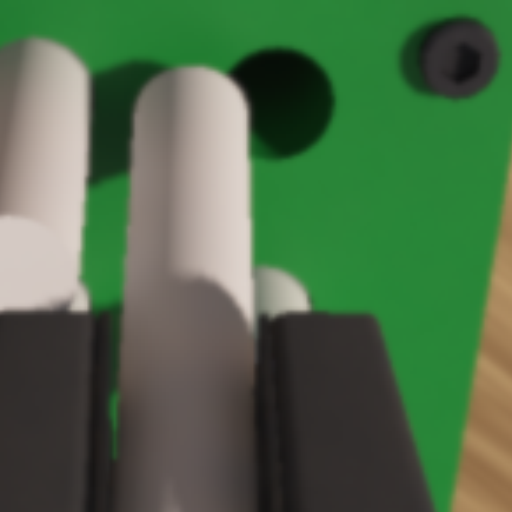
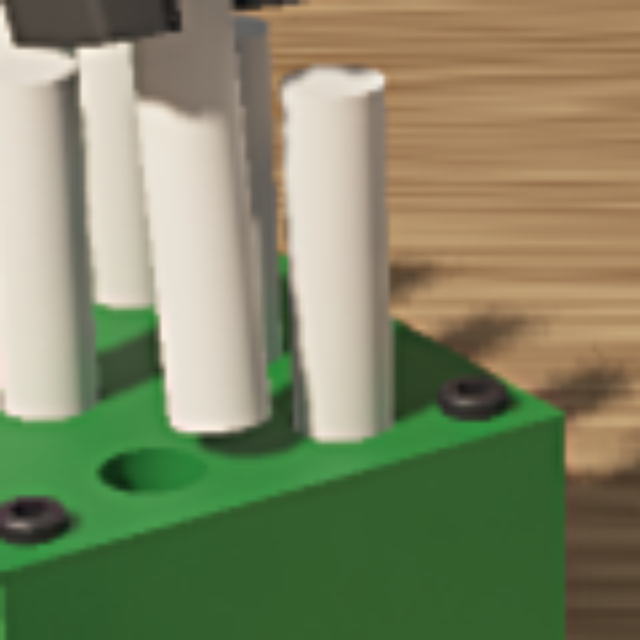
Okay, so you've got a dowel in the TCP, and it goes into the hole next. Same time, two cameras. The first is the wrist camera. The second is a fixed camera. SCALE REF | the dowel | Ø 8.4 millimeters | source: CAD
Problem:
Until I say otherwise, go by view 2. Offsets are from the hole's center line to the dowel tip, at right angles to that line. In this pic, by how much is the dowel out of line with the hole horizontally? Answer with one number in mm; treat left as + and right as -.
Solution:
-5.8 mm
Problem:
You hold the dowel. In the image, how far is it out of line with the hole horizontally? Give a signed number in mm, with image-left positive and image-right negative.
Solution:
-5.8 mm
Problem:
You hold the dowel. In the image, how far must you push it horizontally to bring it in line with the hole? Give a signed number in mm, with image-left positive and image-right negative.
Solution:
+5.8 mm
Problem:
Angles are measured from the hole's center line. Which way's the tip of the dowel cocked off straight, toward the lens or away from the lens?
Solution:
Toward
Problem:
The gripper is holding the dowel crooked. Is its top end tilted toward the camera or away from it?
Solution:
away
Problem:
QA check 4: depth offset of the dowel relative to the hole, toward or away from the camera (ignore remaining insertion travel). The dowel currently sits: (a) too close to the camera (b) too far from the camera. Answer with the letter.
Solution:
b
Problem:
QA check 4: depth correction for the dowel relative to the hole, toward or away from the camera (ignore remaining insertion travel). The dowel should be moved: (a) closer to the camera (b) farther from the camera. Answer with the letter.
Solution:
a
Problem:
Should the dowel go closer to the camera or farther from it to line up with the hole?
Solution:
Closer
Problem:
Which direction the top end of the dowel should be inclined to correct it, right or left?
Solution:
It should be inclined to the right.
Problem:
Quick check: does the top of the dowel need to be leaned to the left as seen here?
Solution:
No.
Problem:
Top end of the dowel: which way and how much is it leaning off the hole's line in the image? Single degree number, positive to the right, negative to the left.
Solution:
-3°
